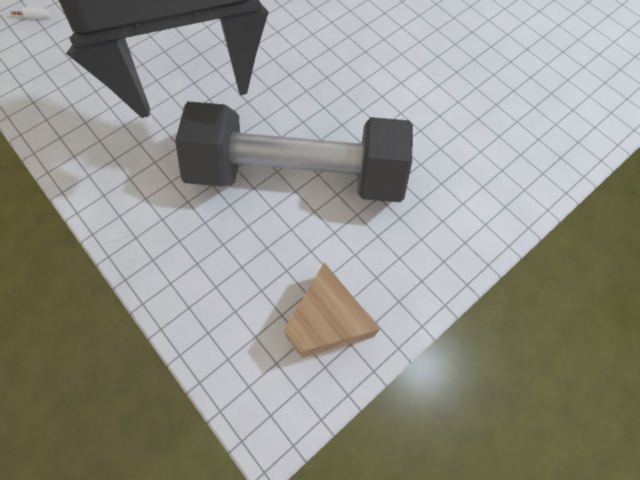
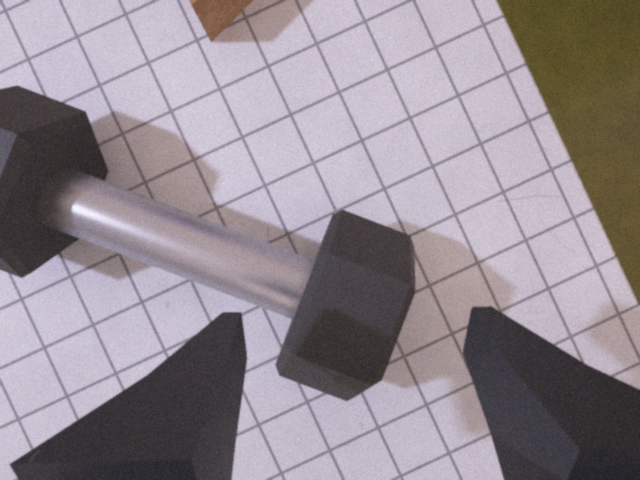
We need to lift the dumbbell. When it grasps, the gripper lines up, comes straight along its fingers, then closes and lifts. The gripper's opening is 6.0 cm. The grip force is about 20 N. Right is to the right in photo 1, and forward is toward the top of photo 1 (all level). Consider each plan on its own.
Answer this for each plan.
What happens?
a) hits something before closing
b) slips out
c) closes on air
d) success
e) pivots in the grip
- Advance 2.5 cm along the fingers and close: b
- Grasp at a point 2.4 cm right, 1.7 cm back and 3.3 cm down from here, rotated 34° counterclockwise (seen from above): b
